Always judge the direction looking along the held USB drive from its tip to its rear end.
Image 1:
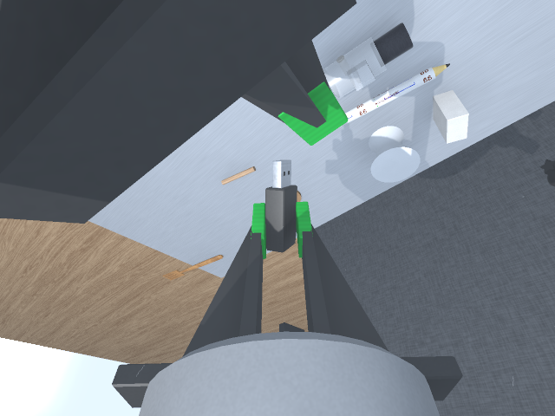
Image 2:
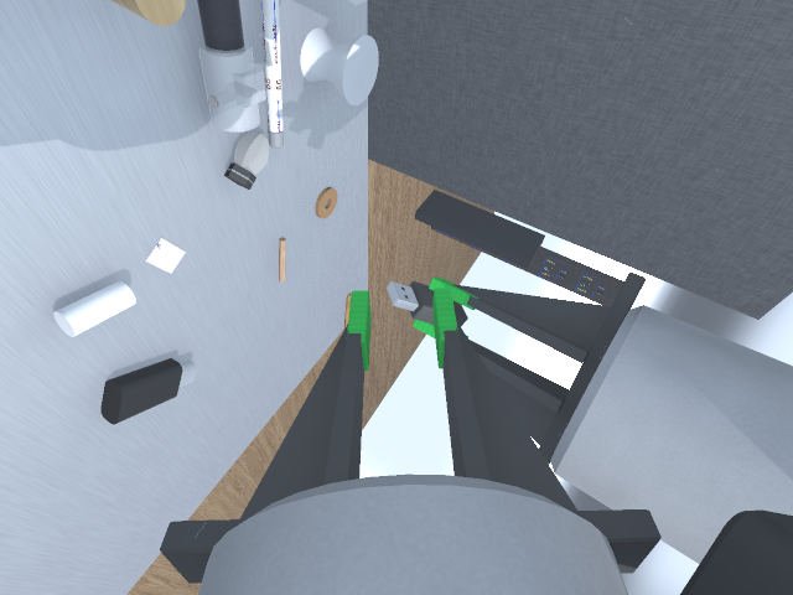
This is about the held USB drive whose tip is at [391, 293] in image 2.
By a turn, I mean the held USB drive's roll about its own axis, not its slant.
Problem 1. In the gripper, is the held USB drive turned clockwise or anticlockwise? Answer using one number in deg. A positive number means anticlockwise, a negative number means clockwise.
-24

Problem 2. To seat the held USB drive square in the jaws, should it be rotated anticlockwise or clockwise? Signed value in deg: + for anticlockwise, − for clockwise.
+24
